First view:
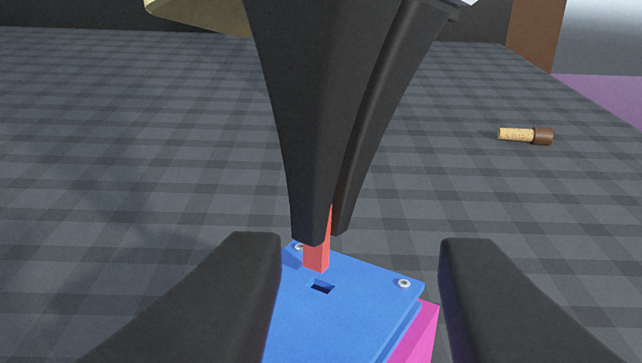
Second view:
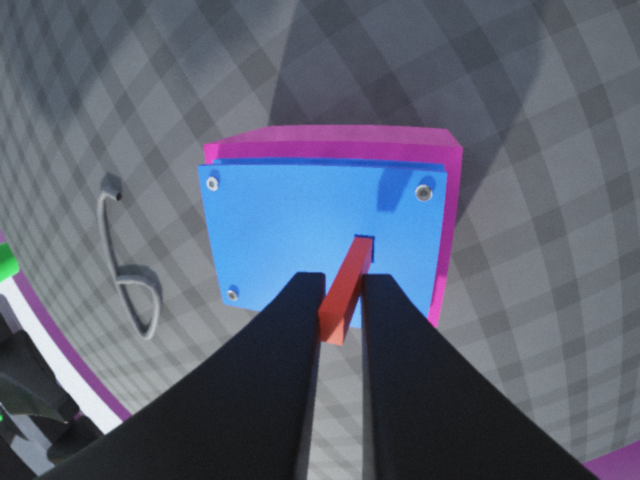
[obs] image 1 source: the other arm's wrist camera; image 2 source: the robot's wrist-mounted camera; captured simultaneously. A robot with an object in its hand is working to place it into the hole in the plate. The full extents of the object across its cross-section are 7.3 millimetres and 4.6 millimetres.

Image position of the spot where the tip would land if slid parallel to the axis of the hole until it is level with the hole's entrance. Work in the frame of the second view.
x=366, y=240
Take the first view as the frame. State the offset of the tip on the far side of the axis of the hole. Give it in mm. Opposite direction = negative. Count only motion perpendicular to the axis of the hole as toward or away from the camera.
2
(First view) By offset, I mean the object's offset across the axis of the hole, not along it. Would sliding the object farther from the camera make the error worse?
Yes
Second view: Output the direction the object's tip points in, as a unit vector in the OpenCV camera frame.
[0.30, -0.43, 0.85]
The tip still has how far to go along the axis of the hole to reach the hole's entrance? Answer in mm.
6 mm
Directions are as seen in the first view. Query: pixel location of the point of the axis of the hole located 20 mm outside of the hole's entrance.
x=322, y=233
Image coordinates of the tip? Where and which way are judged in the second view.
x=362, y=250
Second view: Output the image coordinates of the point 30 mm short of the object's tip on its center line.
x=331, y=326
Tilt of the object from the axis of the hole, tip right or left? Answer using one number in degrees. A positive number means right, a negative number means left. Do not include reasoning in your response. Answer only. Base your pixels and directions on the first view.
0
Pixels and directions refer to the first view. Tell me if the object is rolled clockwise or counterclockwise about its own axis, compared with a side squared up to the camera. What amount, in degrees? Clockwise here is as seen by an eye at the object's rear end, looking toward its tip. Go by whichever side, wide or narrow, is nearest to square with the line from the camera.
Clockwise, 31°
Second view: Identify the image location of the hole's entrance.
x=364, y=248
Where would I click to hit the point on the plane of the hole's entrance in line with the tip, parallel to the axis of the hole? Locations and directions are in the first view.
x=314, y=281
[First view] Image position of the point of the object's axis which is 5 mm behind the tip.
x=316, y=253
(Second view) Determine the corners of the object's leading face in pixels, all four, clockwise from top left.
x=354, y=236, x=372, y=239, x=370, y=264, x=353, y=262
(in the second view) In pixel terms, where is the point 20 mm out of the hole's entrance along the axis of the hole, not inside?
x=349, y=288
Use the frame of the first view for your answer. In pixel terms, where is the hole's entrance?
x=320, y=285
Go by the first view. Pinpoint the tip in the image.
x=315, y=266
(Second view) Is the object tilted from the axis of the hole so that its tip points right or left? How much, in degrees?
0°
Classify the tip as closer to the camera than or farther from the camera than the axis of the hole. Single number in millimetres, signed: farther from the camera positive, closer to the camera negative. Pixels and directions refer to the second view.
-3
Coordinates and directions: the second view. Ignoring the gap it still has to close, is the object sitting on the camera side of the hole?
Yes
